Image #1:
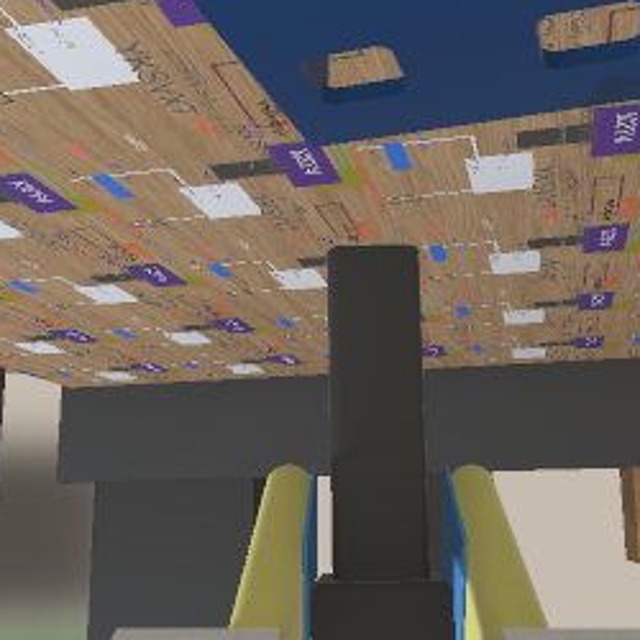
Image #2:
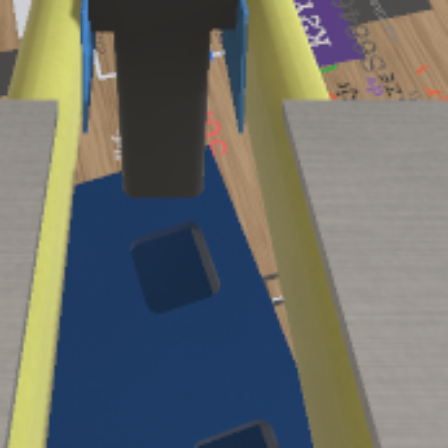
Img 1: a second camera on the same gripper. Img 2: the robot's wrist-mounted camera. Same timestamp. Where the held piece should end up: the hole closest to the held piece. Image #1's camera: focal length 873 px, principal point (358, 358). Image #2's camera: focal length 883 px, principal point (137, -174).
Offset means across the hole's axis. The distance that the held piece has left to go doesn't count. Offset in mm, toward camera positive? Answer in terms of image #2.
-7 mm

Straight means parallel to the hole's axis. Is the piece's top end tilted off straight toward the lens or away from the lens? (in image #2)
Away from the lens, 2.3 degrees.

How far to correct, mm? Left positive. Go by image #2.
-3 mm

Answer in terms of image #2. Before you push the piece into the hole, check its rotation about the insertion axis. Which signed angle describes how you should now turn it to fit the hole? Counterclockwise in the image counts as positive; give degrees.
+17.1°
